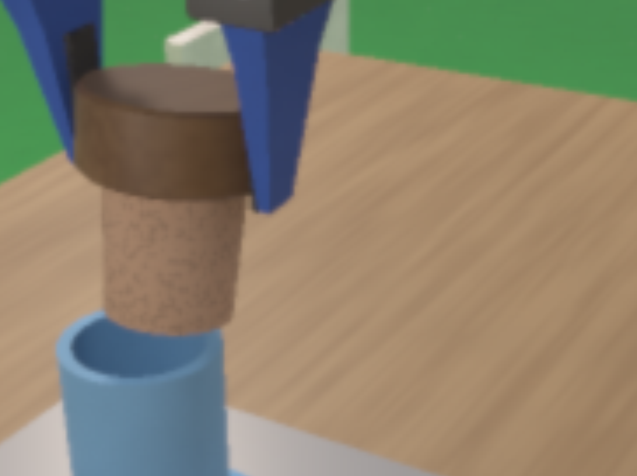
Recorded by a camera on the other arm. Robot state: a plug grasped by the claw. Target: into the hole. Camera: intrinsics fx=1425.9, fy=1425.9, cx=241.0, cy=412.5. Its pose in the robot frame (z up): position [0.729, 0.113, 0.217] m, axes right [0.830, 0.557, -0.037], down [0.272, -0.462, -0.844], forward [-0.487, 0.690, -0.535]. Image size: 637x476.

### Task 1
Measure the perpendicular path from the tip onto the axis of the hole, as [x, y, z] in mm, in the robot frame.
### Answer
[-4.9, -4.2, 0.0]
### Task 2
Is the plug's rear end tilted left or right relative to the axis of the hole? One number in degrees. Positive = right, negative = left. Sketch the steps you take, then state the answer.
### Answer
Tip at [168, 309]
30 mm back along its center line: [176, 167]
If it were straight, that would be at [158, 173]
The difference has a component of 18.4 px right
At about 5.12 px/mm, that's 18.4 / 5.12 = 3.6 mm
Its rear end leans asin(3.6 / 30) = 7° that way, so its tip points left
Final answer: 7
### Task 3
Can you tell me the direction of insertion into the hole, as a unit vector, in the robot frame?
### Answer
[0.00, 0.00, -1.00]
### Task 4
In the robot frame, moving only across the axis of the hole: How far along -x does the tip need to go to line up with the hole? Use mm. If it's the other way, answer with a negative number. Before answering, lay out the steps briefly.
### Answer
Move right ≈ -6.4 mm, along [0.78, 0.63, 0.00]
Move farther from the camera ≈ -0.2 mm, along [-0.63, 0.78, 0.00]
x: -6.4 × 0.78 + -0.2 × -0.63 = -4.9 mm
Final answer: 4.9
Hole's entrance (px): [139, 342]
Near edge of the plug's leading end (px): [171, 335]
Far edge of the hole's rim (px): [137, 309]
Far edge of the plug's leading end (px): [165, 285]
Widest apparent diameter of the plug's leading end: 130 px
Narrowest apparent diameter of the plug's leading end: 49 px
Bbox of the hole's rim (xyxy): [70, 309, 208, 377]
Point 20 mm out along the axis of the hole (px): [132, 255]
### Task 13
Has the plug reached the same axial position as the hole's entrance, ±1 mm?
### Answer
No
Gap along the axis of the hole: 7.0 mm
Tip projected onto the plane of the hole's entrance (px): [170, 339]
